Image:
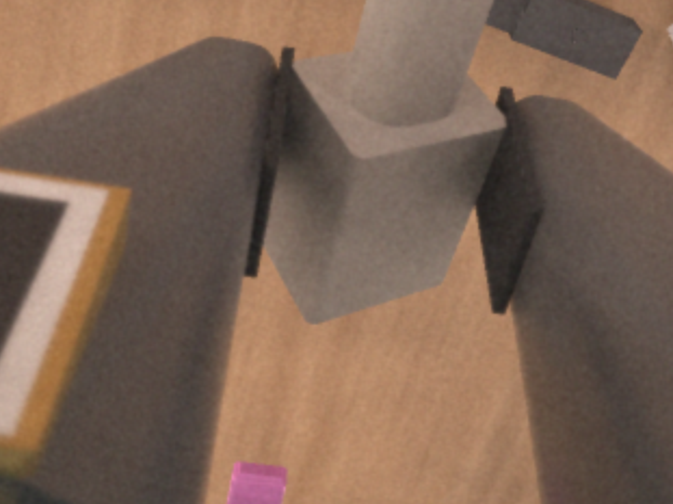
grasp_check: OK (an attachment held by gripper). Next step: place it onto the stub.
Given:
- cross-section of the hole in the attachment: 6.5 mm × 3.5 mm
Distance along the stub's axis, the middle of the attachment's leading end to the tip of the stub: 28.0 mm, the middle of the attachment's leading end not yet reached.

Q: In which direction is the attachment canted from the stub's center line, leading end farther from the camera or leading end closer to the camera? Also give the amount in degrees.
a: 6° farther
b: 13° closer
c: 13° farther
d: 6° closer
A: c

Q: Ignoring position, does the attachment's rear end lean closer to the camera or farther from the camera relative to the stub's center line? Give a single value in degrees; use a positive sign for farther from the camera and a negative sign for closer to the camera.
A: -13

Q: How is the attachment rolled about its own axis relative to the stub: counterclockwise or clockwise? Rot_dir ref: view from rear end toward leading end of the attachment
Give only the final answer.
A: Counterclockwise

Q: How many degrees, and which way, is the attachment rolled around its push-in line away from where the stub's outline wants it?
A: 31° counterclockwise.

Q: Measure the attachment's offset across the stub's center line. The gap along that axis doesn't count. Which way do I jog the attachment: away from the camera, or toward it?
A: toward

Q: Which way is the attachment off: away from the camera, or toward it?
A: away

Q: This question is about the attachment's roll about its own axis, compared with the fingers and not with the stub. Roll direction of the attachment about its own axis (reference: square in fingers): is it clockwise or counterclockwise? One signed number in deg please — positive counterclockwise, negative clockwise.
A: 30

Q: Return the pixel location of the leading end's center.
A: [349, 257]

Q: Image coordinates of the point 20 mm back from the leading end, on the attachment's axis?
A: [395, 110]

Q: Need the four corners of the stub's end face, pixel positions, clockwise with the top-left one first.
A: [240, 461], [282, 466], [281, 478], [239, 472]

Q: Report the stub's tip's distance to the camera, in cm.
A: 11.5 cm

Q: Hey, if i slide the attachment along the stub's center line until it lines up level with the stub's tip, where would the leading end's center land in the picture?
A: [302, 458]

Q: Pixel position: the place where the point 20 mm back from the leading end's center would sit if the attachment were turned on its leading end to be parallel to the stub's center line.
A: [391, 81]

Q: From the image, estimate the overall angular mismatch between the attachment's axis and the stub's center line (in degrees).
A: 14
